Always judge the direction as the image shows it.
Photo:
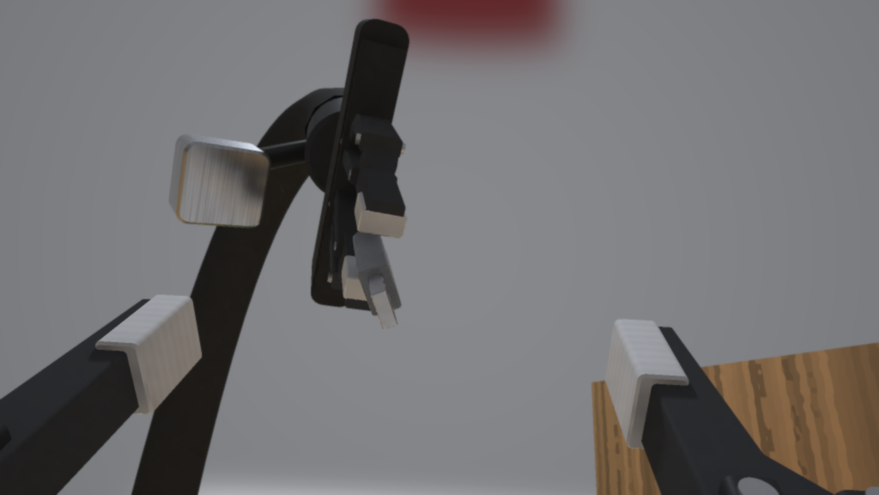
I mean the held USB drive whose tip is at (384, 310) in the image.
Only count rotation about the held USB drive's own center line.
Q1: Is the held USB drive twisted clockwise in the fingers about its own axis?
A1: No
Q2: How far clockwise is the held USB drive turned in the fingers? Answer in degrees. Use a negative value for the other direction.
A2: -29.3
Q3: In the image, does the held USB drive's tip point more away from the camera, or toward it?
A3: Toward
